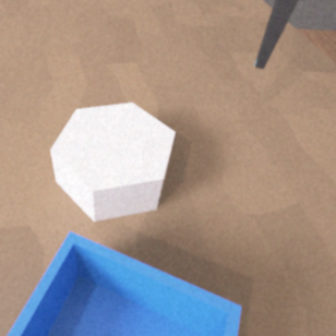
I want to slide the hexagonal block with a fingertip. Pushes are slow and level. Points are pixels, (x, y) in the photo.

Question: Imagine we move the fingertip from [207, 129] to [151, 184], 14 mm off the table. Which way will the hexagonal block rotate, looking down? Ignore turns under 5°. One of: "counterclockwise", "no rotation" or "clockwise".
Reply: clockwise
